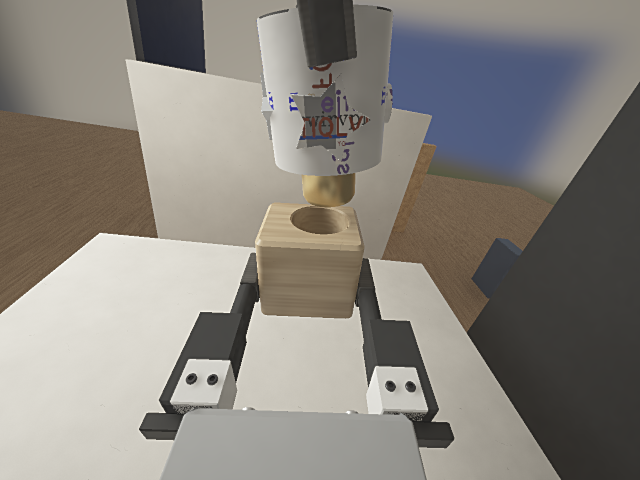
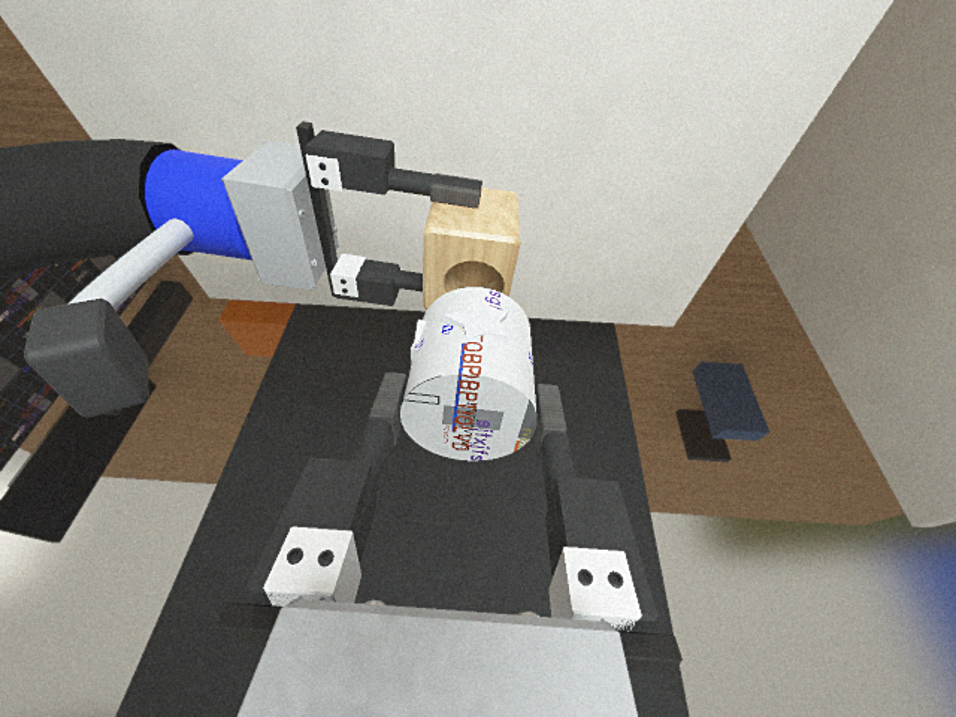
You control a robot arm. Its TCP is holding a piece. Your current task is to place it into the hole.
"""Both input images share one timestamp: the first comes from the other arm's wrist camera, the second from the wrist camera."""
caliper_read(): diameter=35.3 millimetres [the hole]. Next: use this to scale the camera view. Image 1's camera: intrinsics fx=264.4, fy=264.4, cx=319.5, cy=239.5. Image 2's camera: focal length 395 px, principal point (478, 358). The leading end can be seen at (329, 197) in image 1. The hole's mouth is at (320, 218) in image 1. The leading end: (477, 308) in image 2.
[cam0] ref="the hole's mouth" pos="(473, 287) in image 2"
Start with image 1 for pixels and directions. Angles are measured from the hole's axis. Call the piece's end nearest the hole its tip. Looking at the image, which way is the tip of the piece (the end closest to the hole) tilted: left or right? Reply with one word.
right

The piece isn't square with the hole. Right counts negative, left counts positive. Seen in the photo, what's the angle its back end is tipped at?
6°

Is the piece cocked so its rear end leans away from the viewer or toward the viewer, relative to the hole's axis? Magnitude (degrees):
toward, 1°

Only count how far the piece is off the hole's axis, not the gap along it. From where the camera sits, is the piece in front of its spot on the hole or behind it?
behind

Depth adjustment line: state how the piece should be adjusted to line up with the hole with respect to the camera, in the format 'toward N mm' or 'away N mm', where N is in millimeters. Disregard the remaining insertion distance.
toward 4.0 mm

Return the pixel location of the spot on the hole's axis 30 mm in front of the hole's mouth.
(323, 170)

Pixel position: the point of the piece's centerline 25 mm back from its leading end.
(327, 155)

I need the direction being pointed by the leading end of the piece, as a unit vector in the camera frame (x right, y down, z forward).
[0.04, 0.84, 0.54]

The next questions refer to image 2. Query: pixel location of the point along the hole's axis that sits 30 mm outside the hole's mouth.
(470, 322)

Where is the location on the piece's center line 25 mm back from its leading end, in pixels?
(475, 335)

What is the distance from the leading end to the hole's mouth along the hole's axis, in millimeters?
12.9 mm

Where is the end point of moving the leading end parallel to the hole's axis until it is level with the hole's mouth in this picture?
(478, 293)

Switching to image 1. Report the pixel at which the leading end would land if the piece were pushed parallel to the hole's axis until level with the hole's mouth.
(327, 216)

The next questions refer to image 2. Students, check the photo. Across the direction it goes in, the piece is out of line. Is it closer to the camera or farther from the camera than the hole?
Farther

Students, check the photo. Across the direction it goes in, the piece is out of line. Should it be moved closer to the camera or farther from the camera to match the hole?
Closer
